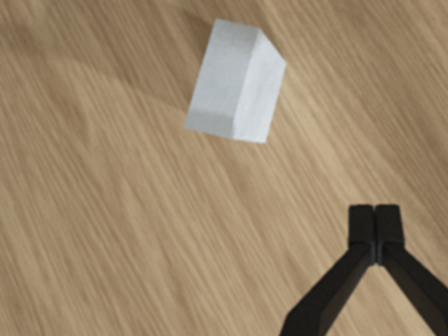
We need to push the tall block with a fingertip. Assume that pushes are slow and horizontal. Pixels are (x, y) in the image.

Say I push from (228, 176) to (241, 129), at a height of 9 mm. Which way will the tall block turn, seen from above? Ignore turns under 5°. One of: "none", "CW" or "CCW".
none
